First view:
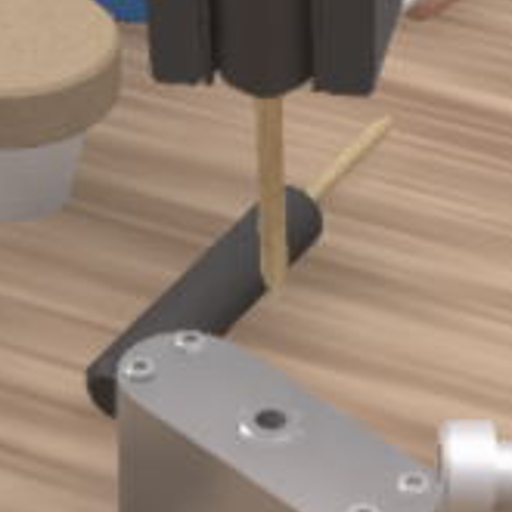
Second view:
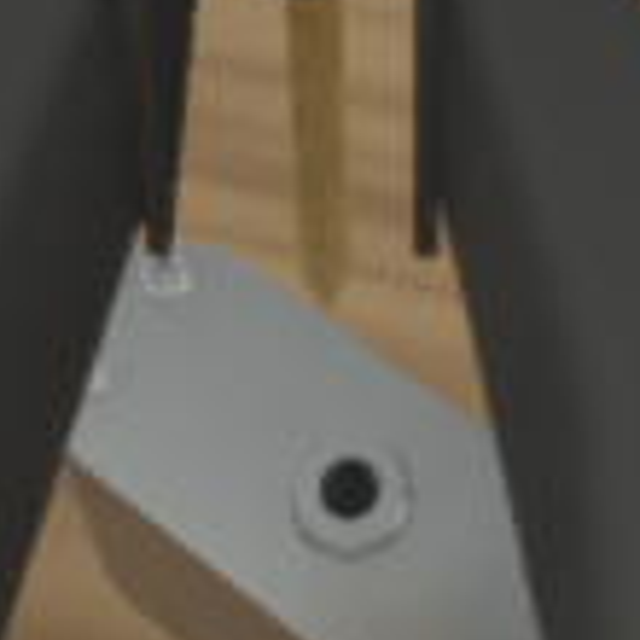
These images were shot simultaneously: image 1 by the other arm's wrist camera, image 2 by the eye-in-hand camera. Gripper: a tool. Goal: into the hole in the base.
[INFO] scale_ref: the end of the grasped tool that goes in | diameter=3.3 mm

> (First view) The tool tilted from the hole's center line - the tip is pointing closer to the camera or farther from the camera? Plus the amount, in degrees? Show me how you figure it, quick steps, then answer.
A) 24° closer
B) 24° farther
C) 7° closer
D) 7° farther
Tip at (275, 299)
30 mm back along its center line: (269, 119)
If it were straight, that would be at (283, 102)
The difference has a component of 15.6 px closer to the camera
At about 4.24 px/mm, that's 15.6 / 4.24 = 3.7 mm
Its back end leans asin(3.7 / 30) = 7° that way, so its tip points farther from the camera
=> D

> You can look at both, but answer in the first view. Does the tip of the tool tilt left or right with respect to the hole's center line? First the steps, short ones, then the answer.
Tip at (275, 299)
30 mm back along its center line: (269, 119)
If it were straight, that would be at (283, 102)
The difference has a component of 14.1 px left
At about 8.18 px/mm, that's 14.1 / 8.18 = 1.7 mm
Its back end leans asin(1.7 / 30) = 3° that way, so its tip points right
=> right

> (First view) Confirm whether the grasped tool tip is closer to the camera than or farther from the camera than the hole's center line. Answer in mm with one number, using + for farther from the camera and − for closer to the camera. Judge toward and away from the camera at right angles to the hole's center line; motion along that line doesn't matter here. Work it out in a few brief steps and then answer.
The first view: tip at (275, 299), hole at (270, 419)
The second view: tip at (326, 310), hole at (349, 488)
Let g be the gap along the axis, d the offset away from the first view's camera, and s the offset to the right in the first view
s ≈ -0.1 mm
In the first view it looks 15.7 mm out along the axis: 0.78 g + 0.62 d = 15.7
In the second view it looks 11.0 mm out along the axis: 0.38 g - 0.92 d + 0.05 s = 11.0
Solving: g = 22.3 mm, d = -2.7 mm
=> -2.7
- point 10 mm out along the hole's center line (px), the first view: (273, 361)
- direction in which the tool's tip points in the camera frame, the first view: [0.05, 0.71, 0.70]
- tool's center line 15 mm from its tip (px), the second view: (320, 170)
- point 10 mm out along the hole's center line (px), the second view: (340, 429)
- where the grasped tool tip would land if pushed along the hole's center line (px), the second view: (348, 451)
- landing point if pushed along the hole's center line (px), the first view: (269, 431)

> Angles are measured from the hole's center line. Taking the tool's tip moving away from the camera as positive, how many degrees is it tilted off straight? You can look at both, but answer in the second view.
-7°

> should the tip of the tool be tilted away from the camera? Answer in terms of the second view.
yes
